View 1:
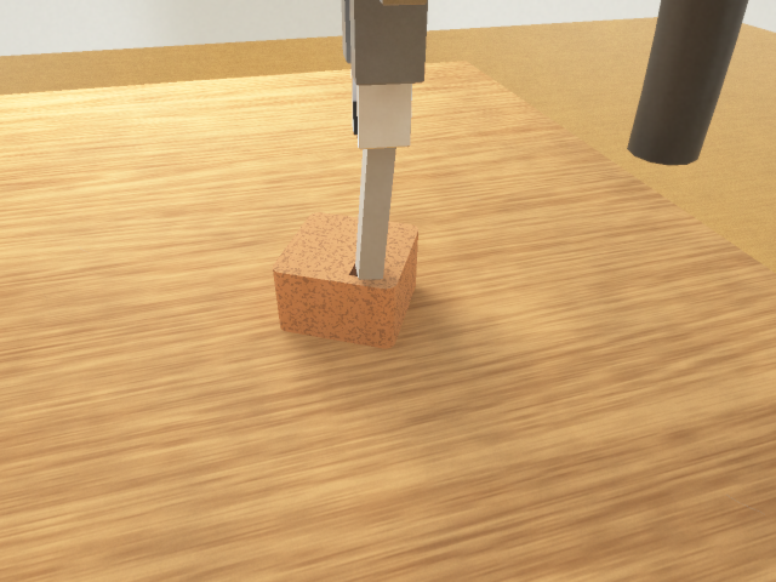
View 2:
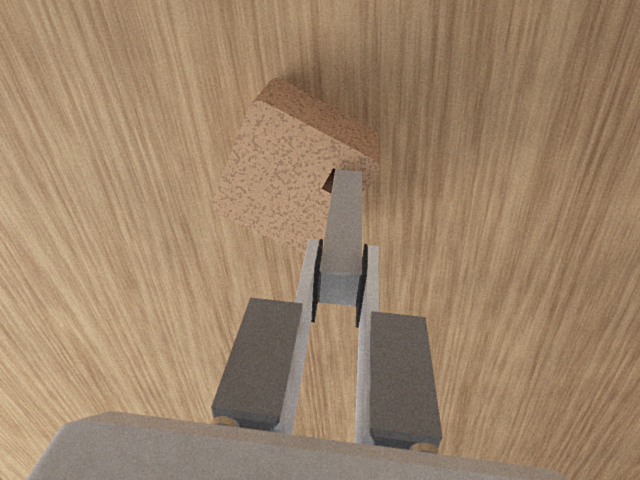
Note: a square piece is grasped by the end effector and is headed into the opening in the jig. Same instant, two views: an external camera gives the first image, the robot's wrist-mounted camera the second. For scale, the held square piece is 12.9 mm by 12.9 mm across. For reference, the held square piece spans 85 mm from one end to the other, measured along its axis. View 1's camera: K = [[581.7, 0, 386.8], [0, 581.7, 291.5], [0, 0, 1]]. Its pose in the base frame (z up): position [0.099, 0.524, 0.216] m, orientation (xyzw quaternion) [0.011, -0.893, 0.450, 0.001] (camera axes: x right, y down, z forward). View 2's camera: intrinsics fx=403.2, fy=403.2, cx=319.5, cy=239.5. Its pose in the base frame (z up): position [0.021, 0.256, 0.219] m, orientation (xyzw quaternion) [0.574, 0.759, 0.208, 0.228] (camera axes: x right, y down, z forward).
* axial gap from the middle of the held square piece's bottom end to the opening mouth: 0.7 mm

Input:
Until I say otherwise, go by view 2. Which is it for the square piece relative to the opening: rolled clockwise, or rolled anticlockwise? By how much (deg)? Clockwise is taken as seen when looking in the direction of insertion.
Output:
anticlockwise, 24°

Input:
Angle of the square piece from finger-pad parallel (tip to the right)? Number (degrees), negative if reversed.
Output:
-1

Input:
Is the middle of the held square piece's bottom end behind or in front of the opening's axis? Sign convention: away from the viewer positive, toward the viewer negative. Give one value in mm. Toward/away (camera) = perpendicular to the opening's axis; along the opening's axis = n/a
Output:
-2.1

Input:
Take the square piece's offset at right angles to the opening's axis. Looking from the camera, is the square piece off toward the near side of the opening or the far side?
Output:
Near side
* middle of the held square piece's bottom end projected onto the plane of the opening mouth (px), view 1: [368, 274]
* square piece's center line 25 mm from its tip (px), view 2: [345, 204]
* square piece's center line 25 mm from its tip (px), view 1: [372, 232]
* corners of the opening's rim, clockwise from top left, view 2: [333, 167], [357, 180], [344, 200], [321, 188]
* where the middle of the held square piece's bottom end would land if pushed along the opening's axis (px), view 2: [347, 181]
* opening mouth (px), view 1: [364, 270]
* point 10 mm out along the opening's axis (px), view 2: [337, 194]
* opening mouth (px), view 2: [338, 184]
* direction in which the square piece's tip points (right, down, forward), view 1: [-0.09, 0.80, 0.59]
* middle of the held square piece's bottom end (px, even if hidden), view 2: [347, 182]

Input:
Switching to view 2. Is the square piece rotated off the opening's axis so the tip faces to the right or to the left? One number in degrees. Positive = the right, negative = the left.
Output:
-1

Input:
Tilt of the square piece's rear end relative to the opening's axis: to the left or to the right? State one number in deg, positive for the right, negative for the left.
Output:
1
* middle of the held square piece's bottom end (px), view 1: [368, 273]

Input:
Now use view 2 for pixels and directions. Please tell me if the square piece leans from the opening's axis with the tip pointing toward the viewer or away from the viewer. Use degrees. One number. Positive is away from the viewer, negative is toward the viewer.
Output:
4

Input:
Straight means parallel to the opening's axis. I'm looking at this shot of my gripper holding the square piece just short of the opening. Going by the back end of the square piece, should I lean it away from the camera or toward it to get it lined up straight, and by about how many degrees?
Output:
Away from the camera, 4°
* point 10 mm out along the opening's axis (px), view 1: [363, 254]

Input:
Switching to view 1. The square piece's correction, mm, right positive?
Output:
-2.5 mm
